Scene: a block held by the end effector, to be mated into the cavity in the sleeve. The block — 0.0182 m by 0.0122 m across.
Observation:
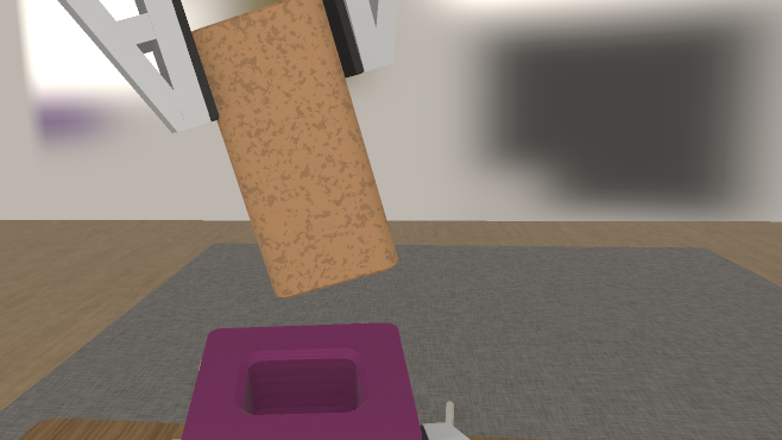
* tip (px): (336,270)
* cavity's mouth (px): (301,379)
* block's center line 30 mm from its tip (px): (274,74)
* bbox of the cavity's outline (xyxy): [240, 351, 361, 409]
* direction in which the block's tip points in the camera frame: [0.30, 0.94, 0.16]
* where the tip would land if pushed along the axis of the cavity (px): (340,383)

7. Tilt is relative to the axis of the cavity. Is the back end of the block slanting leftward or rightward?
It slants leftward.

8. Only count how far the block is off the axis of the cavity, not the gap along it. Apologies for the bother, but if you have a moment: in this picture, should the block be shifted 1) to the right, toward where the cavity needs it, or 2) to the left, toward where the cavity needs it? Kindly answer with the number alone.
2

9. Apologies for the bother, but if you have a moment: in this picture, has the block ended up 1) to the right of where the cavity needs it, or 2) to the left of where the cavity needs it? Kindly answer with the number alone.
1

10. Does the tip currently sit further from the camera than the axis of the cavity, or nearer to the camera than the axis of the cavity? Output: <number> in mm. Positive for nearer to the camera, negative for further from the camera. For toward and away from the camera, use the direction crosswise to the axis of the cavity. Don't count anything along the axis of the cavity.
+1.4

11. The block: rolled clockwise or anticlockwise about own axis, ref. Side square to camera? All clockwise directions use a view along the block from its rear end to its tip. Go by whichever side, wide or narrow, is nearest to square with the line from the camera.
clockwise

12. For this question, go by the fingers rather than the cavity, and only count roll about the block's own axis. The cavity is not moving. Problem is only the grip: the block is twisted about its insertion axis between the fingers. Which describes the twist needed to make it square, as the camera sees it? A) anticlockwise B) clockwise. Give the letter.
A

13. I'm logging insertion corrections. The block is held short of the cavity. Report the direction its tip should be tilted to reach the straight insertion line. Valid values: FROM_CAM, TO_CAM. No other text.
FROM_CAM

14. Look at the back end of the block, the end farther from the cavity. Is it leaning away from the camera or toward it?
Away
